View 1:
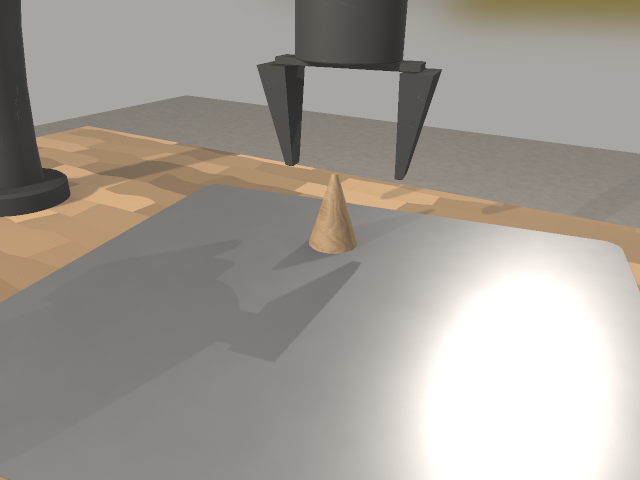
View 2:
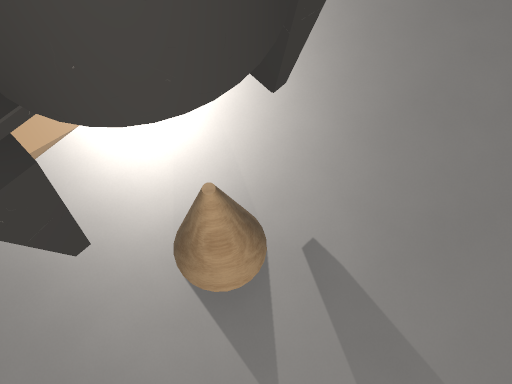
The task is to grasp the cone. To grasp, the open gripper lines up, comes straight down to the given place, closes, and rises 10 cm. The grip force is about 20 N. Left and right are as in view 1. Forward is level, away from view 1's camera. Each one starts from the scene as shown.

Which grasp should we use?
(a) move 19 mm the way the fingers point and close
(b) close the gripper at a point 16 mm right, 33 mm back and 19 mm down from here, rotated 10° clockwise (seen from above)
(b)
